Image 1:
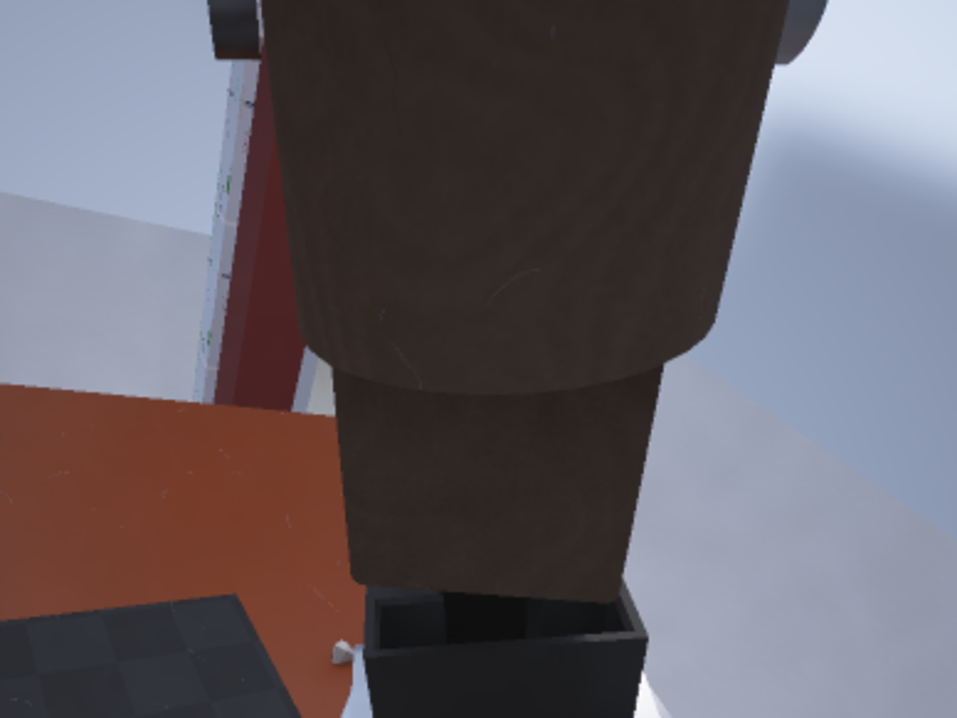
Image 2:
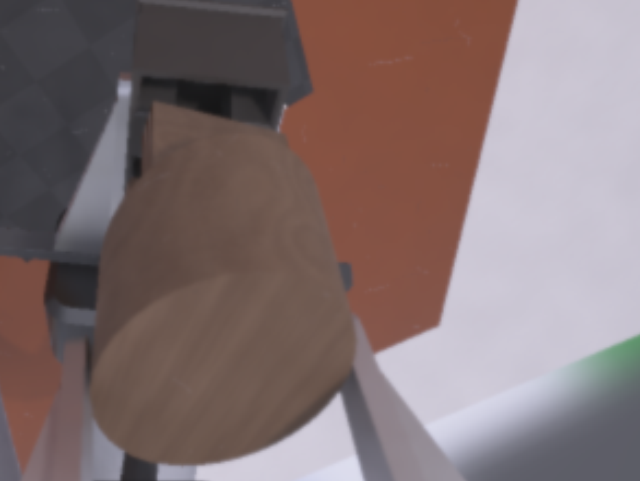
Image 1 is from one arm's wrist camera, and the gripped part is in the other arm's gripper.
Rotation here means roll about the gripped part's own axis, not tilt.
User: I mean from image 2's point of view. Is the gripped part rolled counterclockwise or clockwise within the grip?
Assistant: Clockwise
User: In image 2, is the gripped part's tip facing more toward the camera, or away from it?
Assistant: Away
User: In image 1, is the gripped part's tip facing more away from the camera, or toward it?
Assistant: Away
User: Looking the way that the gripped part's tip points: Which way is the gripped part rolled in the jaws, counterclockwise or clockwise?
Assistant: Clockwise
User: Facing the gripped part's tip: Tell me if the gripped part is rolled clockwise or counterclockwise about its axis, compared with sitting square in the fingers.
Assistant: Counterclockwise
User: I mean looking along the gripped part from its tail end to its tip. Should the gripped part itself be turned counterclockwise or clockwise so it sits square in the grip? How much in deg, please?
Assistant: Counterclockwise, 20°
